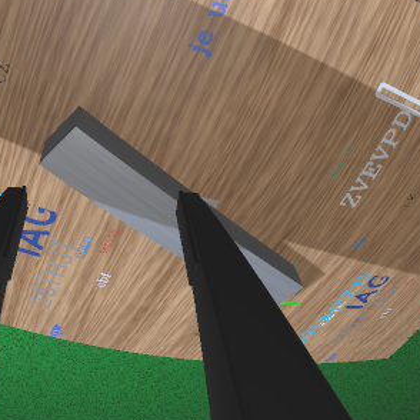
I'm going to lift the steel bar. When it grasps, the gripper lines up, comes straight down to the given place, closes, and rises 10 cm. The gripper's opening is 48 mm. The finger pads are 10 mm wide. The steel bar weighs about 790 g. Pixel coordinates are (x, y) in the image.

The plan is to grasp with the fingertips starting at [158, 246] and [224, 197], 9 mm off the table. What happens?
It's held firmly, and lifts cleanly.
